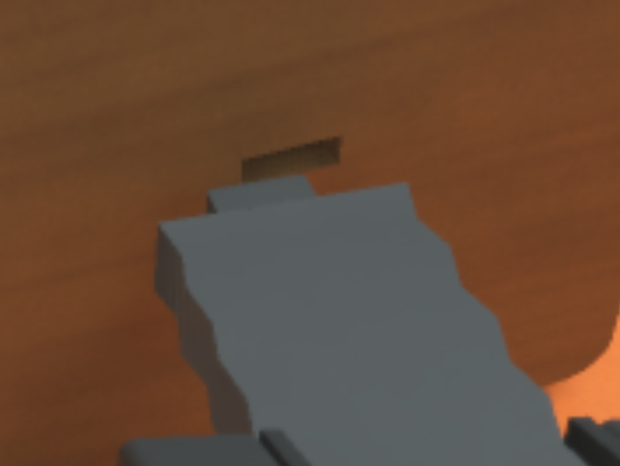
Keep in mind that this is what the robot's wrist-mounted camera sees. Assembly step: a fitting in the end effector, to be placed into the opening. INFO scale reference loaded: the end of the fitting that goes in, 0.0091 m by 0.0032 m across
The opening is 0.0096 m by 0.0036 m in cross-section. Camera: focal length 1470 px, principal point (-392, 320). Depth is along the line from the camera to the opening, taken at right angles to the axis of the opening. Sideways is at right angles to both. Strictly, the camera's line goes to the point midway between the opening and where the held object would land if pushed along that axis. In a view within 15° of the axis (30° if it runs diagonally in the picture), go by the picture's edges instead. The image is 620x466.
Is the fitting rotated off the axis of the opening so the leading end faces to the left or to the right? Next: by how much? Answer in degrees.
Right, 4°
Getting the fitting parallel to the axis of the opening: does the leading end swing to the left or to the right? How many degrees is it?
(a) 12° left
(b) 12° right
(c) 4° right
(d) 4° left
d
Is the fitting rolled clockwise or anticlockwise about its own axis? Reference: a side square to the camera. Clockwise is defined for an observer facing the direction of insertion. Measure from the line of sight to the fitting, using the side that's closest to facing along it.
Clockwise
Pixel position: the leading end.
(253, 194)
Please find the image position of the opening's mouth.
(290, 162)
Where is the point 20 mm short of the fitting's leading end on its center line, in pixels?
(329, 337)
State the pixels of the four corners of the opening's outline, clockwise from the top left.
(241, 160), (341, 135), (338, 164), (240, 188)
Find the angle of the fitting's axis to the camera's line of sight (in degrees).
45°
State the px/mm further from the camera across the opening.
7.2
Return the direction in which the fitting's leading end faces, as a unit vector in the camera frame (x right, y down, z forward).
[-0.01, -0.69, 0.73]
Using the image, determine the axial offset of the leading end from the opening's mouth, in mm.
2 mm
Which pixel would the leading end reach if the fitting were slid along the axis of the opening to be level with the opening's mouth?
(243, 179)
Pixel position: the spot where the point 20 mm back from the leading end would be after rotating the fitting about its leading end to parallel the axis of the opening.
(347, 333)
